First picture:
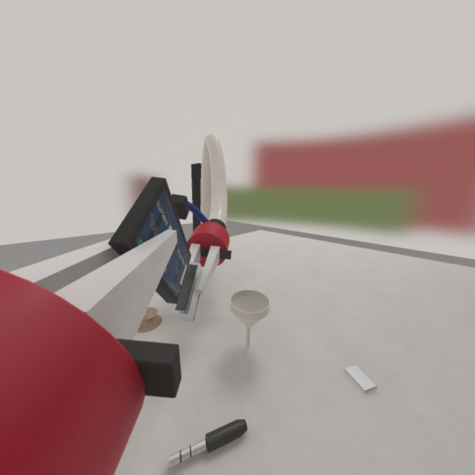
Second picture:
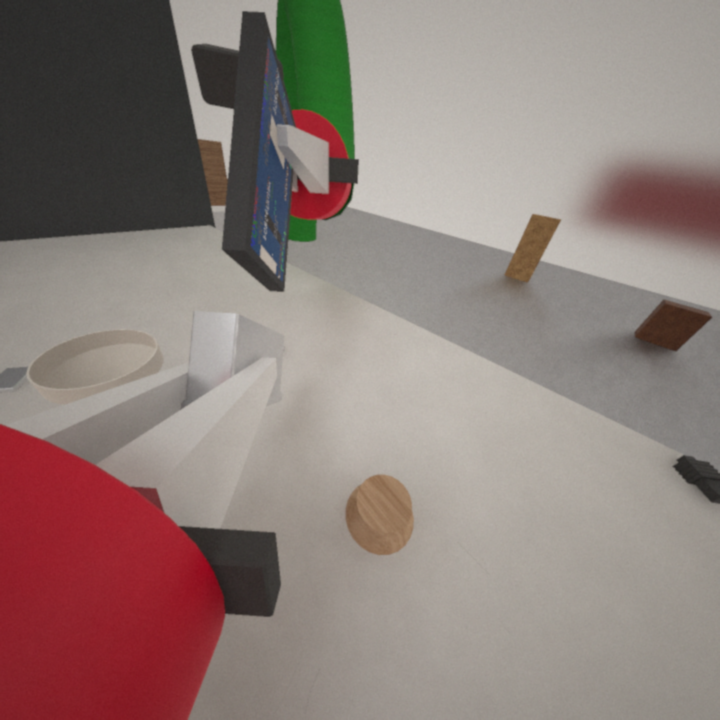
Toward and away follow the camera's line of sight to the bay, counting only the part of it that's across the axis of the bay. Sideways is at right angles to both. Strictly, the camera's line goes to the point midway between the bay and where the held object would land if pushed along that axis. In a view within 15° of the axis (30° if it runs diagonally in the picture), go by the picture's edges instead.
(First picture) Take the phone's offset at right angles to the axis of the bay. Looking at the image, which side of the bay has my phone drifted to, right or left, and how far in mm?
Left, 3 mm
